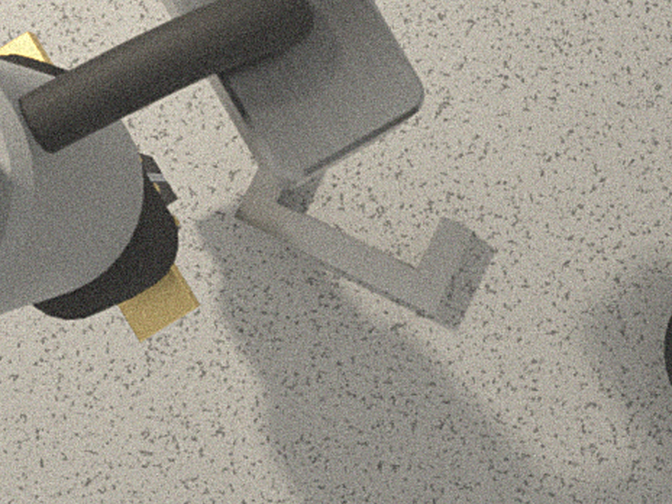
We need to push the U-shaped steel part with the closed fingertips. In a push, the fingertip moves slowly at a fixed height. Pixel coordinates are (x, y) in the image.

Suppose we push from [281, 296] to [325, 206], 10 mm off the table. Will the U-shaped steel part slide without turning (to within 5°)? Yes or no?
No
